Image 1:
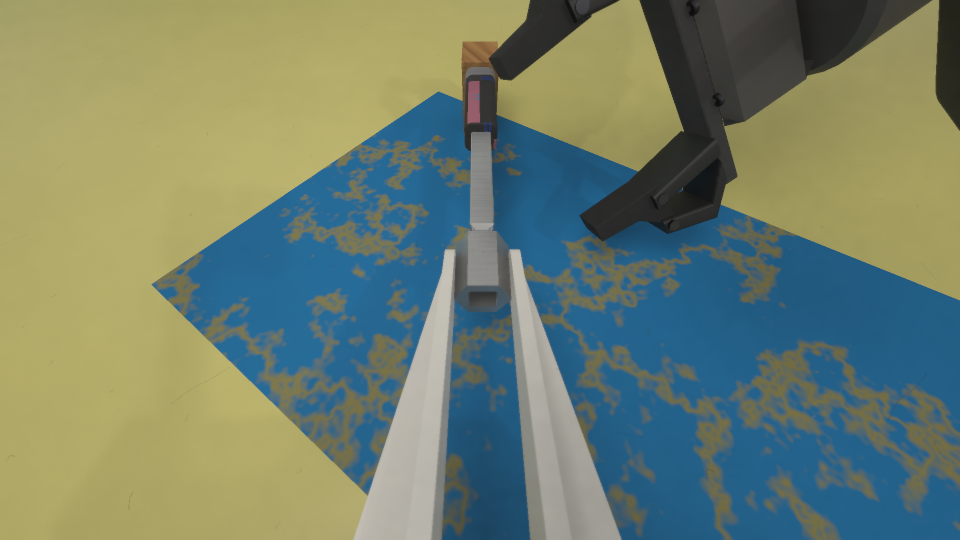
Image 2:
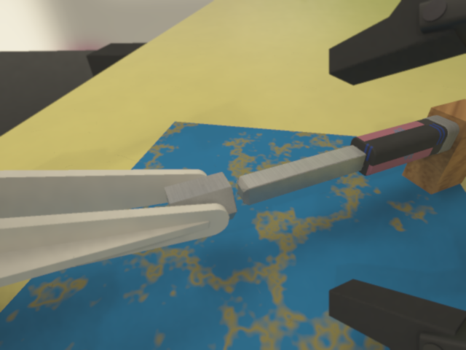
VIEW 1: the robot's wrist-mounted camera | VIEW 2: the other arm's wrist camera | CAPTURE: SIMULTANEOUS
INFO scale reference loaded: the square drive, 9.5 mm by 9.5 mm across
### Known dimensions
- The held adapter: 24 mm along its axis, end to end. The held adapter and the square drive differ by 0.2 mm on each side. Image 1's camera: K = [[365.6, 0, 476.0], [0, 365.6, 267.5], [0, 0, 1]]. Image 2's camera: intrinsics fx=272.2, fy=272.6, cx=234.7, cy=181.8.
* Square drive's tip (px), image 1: (481, 235)
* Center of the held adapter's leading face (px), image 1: (482, 245)
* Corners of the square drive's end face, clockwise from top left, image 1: (471, 228), (492, 228), (491, 241), (472, 241)
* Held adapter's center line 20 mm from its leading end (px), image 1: (482, 289)
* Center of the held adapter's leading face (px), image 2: (228, 195)
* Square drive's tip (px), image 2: (240, 192)
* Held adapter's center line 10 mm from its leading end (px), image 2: (205, 202)
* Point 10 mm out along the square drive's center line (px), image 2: (217, 198)
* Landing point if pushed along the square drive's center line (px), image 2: (240, 192)
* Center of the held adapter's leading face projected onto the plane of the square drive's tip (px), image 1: (481, 235)
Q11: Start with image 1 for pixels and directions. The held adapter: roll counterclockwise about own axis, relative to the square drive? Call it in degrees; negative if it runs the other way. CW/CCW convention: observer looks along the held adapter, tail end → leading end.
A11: 0
